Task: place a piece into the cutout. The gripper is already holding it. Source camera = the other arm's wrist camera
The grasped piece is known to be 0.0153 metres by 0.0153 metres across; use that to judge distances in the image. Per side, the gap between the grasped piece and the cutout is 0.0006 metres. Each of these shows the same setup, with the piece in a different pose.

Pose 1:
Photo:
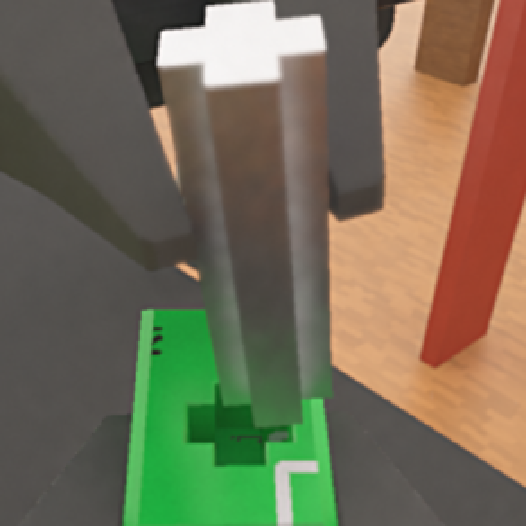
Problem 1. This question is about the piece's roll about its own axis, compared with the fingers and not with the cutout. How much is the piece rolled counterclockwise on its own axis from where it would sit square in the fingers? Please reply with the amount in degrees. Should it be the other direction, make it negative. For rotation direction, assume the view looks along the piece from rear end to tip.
-15
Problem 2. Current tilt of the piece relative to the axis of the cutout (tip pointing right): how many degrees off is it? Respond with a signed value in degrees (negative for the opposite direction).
6
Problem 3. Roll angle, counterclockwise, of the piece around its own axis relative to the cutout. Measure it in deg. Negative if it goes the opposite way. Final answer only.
-1
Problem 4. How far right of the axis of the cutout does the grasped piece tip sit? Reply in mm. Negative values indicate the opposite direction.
5.4
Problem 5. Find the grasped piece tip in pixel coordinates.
(277, 383)

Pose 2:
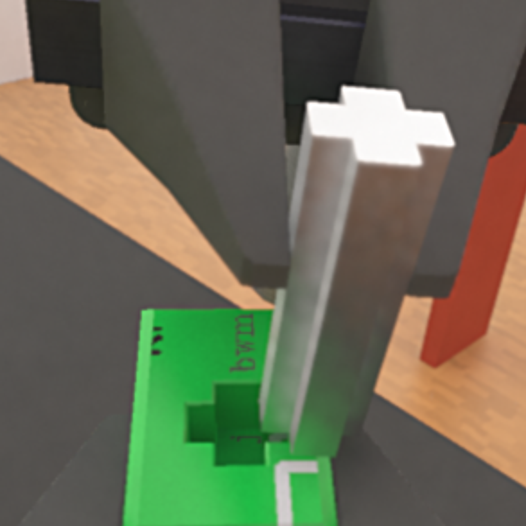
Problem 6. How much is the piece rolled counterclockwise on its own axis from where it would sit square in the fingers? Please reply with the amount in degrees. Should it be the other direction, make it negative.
0
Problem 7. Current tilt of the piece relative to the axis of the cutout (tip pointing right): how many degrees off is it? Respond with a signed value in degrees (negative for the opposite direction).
-5
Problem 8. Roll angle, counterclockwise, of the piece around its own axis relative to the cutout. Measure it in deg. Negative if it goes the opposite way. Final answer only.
0
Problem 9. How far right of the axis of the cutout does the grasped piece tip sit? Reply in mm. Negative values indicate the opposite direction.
10.8
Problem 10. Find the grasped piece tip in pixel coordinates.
(309, 417)

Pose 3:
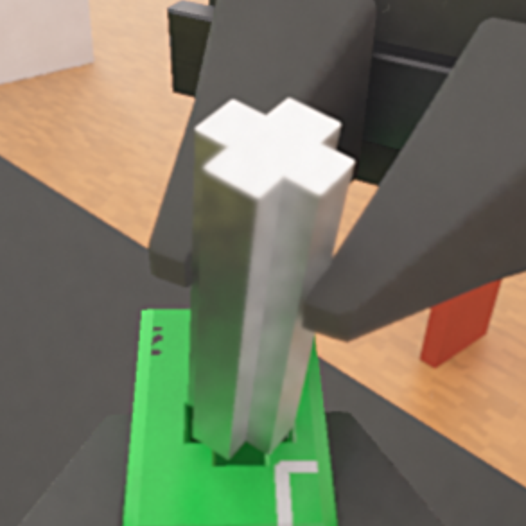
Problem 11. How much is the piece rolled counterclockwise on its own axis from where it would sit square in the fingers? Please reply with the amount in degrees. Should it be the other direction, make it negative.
-6
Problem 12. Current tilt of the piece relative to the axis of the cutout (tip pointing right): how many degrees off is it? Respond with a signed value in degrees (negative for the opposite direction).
-4
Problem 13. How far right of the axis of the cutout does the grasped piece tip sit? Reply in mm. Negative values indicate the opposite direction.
0.1
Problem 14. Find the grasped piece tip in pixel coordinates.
(240, 414)

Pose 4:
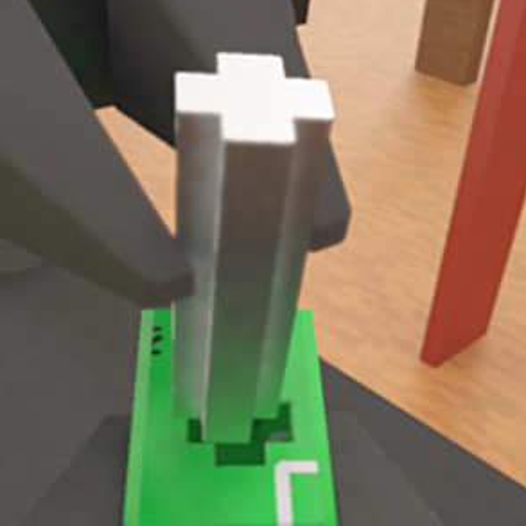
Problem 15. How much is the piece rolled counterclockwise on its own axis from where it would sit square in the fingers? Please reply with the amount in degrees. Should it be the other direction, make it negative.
-28
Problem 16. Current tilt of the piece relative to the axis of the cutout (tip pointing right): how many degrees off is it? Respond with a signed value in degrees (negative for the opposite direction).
-4
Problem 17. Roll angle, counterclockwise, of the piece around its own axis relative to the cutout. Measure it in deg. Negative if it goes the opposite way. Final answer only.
2
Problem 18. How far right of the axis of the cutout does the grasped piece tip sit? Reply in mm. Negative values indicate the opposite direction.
-2.4
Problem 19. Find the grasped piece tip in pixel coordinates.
(223, 400)

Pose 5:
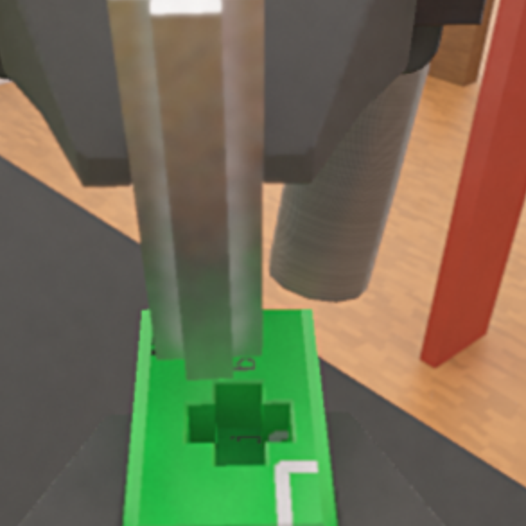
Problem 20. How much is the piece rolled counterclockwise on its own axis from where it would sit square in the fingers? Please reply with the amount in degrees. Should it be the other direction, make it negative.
1
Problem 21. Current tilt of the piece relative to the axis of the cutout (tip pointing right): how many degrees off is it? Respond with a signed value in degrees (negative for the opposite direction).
1
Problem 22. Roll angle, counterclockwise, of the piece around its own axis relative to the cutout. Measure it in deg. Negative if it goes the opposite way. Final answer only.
1
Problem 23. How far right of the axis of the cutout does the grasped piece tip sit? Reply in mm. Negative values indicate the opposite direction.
-4.4
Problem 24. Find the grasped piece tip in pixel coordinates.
(209, 342)

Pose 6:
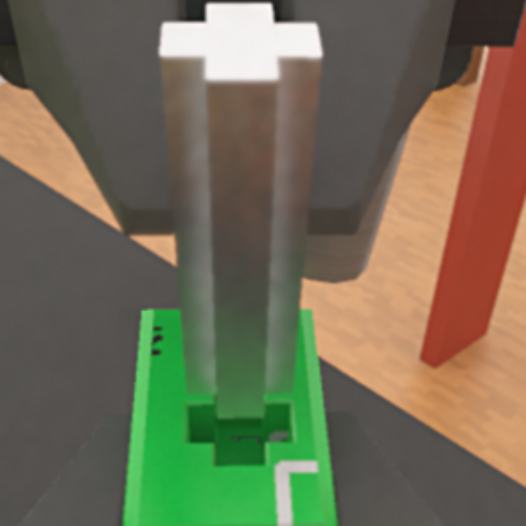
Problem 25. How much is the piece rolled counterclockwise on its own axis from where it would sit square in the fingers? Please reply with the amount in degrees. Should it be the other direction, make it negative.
0
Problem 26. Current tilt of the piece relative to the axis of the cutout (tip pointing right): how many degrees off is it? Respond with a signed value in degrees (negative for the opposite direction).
0
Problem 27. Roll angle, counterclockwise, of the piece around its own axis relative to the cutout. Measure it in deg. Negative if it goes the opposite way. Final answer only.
0
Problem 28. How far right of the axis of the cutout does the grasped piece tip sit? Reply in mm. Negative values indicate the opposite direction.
0.0
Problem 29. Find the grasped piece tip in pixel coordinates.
(239, 376)

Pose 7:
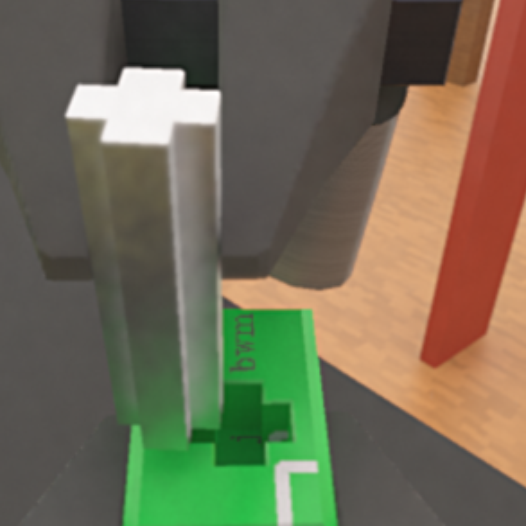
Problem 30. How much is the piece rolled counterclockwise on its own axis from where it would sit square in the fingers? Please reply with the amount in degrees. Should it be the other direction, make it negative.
-4
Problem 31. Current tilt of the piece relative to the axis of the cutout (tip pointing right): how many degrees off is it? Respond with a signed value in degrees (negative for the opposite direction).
-1
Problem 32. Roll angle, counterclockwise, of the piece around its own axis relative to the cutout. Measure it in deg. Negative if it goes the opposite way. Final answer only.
-4
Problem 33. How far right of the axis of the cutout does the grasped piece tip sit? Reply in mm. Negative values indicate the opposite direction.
-10.4
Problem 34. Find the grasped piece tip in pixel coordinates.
(171, 410)

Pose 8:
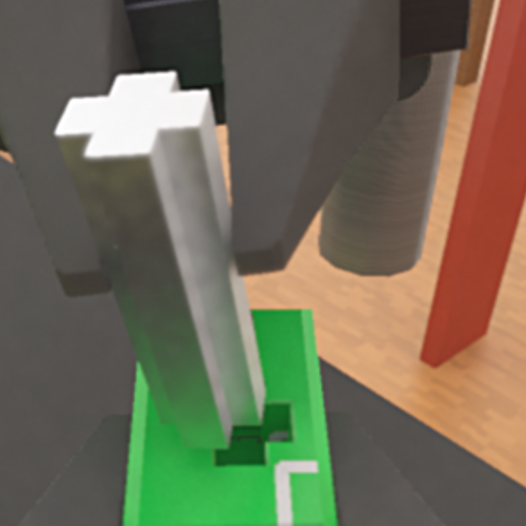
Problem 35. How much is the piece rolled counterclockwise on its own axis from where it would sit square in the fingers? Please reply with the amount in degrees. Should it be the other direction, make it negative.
-8
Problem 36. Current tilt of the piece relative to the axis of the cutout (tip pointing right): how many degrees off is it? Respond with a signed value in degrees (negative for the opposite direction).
9
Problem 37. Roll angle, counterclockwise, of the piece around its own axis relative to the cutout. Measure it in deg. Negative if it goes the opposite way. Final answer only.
-8
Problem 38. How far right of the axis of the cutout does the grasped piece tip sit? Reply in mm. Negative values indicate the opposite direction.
-3.9
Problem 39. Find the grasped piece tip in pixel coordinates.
(213, 407)
